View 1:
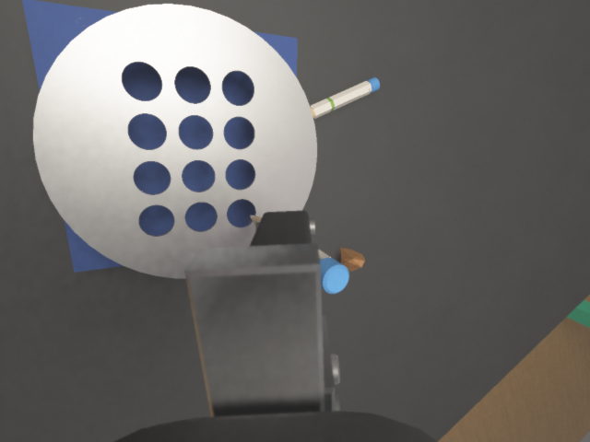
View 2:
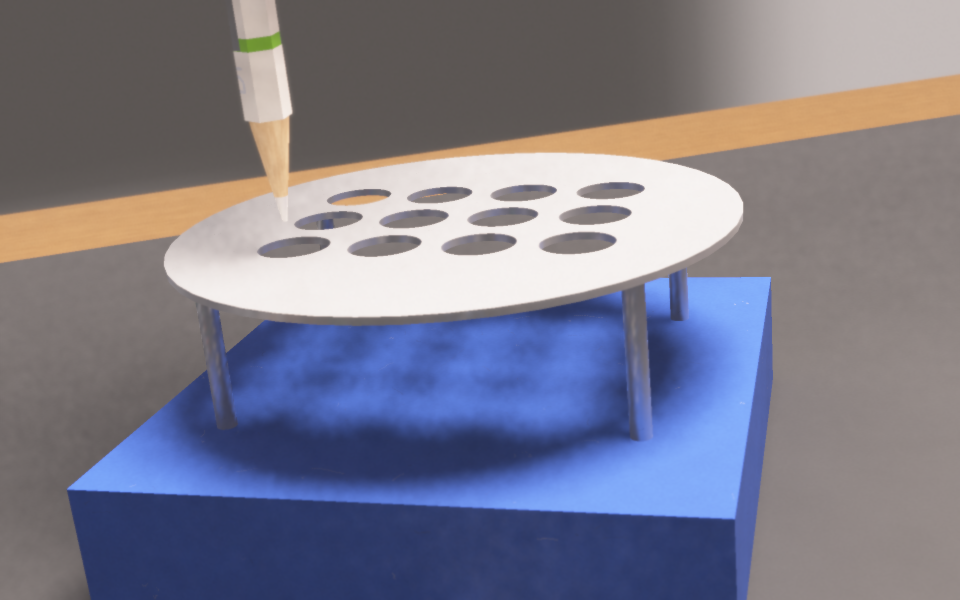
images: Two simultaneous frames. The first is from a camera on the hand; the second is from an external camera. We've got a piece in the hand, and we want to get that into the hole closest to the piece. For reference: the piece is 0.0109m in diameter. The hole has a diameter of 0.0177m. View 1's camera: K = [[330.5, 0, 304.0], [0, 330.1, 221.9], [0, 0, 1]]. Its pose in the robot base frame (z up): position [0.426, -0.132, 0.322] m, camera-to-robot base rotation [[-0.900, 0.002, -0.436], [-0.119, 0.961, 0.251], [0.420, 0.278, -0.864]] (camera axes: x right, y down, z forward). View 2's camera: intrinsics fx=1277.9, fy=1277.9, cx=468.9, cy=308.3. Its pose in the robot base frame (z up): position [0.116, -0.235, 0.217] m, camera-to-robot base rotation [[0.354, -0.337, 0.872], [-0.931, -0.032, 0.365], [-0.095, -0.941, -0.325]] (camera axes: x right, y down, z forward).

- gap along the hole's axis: 7.5 mm
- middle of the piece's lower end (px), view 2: [285, 220]
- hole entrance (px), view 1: [241, 213]
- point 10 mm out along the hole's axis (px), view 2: [288, 206]

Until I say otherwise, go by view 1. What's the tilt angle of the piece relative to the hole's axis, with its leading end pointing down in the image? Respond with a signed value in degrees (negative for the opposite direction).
0.6
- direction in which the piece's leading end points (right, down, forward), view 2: [0.10, 0.92, 0.37]
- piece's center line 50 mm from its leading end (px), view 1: [287, 243]
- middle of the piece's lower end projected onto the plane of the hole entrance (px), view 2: [289, 251]
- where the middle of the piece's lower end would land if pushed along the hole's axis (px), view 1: [247, 212]
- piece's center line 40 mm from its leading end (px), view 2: [258, 51]
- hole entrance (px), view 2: [294, 246]
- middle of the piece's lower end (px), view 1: [250, 215]
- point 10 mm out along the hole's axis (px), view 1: [246, 218]
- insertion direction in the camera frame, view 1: [-0.42, -0.28, 0.86]

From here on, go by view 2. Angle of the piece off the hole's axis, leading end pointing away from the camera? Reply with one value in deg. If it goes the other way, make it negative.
2.9

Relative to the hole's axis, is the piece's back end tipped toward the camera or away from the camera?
toward

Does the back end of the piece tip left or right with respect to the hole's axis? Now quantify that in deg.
left, 0.6 deg
